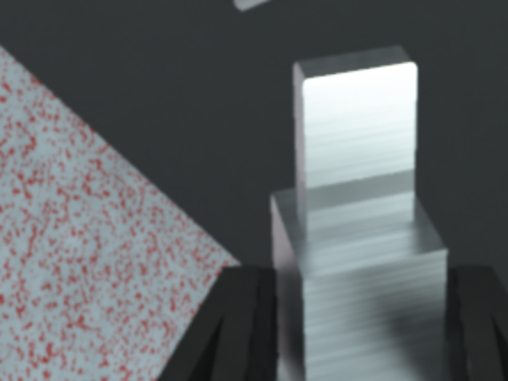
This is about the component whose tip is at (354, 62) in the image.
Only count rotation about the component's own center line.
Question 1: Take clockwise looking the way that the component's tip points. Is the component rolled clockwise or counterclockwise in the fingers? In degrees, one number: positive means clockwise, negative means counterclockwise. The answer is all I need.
17.1
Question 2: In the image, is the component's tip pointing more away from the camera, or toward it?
Toward
